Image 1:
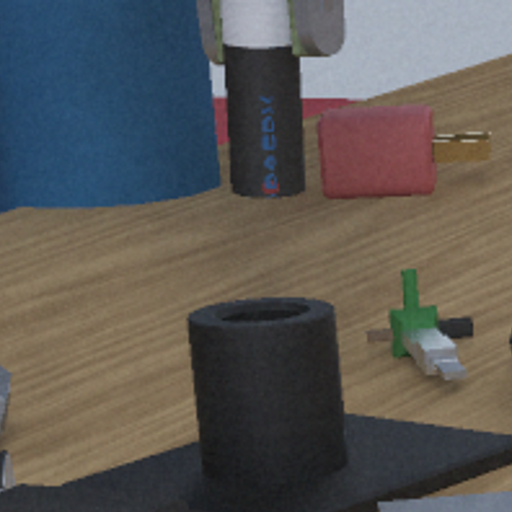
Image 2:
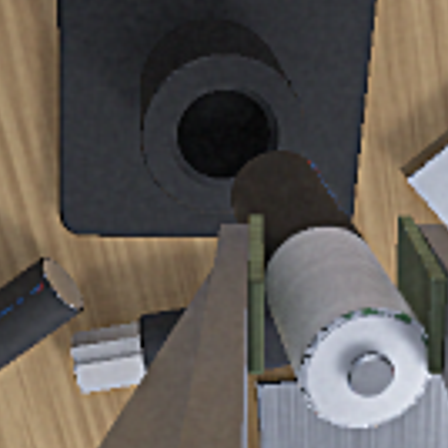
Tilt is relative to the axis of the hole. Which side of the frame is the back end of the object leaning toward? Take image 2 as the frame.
Right

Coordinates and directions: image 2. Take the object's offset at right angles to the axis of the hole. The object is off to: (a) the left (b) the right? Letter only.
b

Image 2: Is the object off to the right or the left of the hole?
It's off to the right.

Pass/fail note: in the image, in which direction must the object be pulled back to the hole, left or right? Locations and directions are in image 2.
Left

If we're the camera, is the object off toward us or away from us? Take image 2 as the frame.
away from us

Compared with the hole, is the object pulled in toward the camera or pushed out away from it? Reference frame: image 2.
Pushed out

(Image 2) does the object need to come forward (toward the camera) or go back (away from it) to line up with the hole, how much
forward, 2.9 mm
